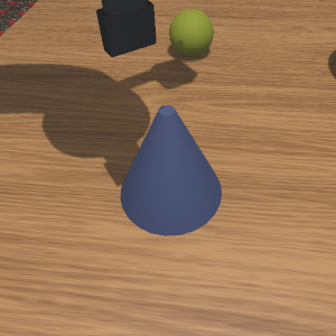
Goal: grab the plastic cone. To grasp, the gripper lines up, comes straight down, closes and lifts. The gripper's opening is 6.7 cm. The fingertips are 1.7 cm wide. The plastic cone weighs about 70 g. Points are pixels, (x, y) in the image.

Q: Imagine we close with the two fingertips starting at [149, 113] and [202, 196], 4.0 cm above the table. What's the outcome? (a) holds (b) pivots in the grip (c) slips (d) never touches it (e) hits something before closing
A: a
